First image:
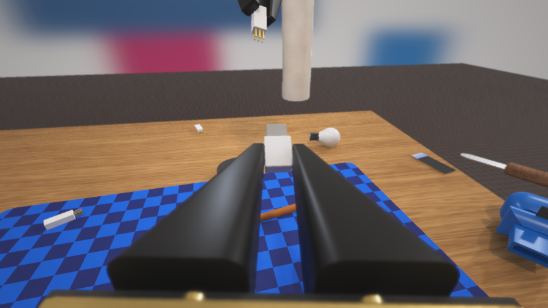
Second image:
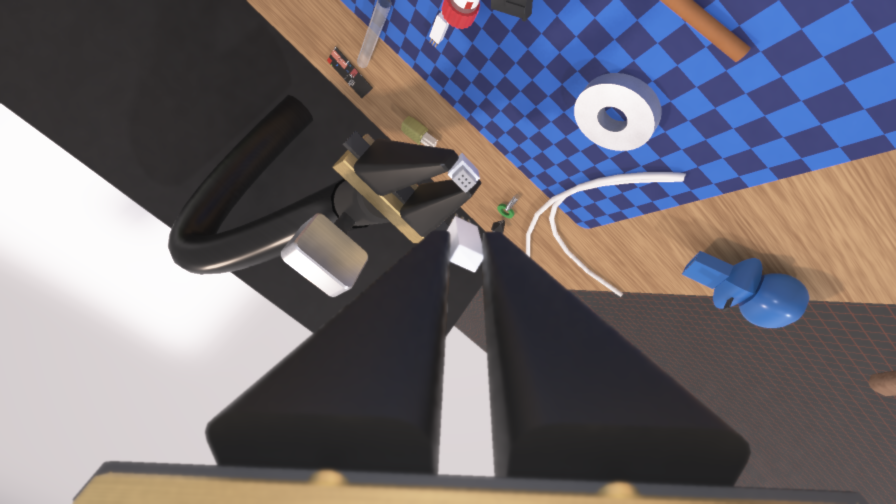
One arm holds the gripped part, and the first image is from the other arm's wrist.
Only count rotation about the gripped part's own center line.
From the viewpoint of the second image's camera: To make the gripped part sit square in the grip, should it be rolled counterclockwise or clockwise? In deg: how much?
27.4 degrees counterclockwise
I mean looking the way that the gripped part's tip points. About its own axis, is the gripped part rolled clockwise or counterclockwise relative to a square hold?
Clockwise
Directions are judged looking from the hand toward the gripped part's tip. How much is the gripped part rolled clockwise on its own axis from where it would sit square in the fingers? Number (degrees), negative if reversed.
+27.4
